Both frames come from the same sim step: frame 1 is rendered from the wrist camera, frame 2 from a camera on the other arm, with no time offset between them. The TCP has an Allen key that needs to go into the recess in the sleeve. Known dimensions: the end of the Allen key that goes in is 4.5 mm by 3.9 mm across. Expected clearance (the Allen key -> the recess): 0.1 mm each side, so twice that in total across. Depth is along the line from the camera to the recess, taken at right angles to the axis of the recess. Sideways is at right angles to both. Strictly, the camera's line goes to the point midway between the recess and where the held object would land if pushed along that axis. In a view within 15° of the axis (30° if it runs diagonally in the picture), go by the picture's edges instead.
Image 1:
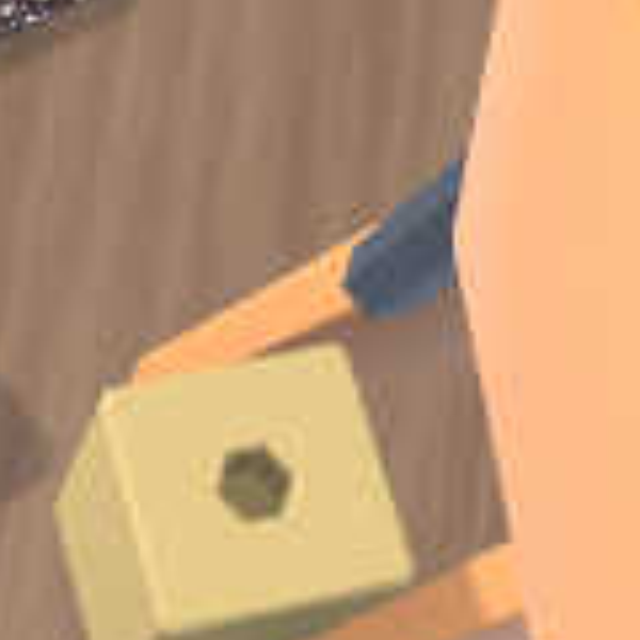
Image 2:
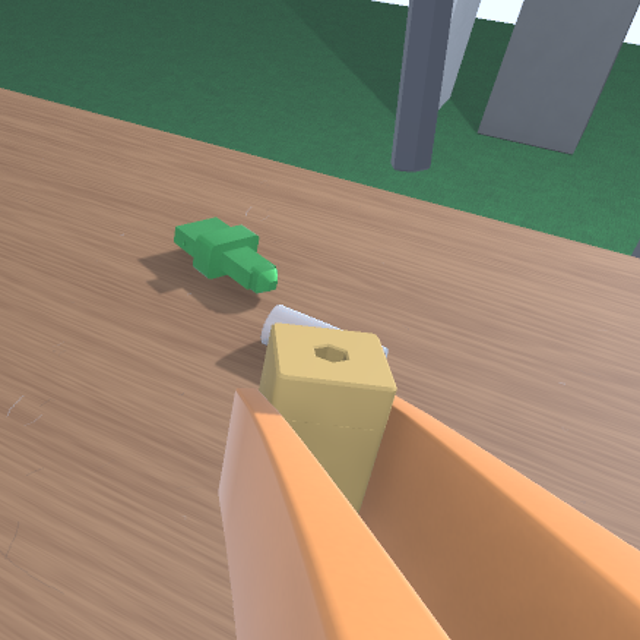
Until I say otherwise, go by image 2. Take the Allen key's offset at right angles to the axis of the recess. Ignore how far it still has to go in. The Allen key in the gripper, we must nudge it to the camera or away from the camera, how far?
Away from the camera, 2 mm.

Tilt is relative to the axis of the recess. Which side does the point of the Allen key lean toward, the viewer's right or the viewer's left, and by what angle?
The viewer's right, 8°

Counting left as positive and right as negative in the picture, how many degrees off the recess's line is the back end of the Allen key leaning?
8°

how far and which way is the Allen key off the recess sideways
4 mm right

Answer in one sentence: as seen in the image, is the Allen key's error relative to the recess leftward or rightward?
Its error is rightward.
